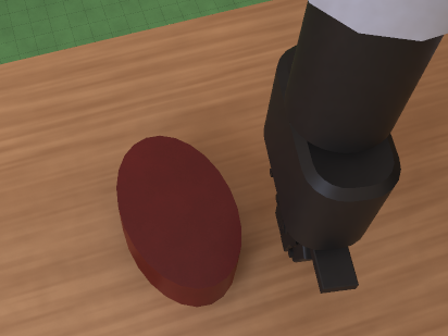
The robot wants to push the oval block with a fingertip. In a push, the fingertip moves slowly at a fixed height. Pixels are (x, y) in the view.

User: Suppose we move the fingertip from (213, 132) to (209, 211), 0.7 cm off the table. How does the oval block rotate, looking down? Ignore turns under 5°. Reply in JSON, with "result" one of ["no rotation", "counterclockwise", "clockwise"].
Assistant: {"result": "clockwise"}
